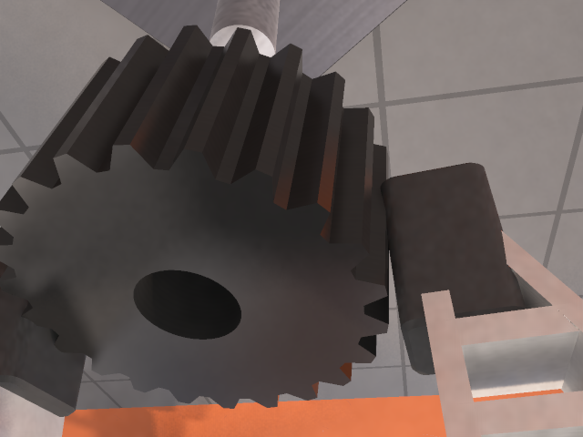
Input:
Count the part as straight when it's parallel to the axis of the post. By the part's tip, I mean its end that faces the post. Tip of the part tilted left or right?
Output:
Right

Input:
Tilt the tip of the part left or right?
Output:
Left

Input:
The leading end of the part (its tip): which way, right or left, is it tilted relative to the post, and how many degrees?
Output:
Right, 7°

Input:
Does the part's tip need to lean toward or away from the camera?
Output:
It needs to lean toward the camera.

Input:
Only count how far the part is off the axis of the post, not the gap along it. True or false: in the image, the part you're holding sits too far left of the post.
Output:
False

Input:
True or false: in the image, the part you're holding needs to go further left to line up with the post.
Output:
True

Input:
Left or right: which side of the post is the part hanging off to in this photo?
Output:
right
